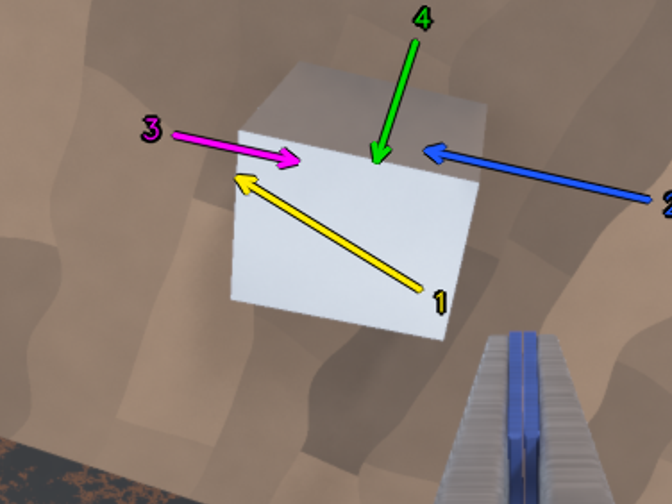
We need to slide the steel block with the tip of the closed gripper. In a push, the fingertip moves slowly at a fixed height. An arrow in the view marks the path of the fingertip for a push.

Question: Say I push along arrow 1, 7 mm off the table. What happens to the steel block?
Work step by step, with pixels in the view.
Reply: The push goes from (419, 289) to (238, 178).
In the view, it goes mostly left.
The center of mass is at (368, 194). Projected to the push's height, it's at (380, 165).
The push's line passes below the center of mass.
Pushing left, below the center of mass, turns it clockwise.
Answer: It slides, and turns clockwise by about 20° (seen from above).
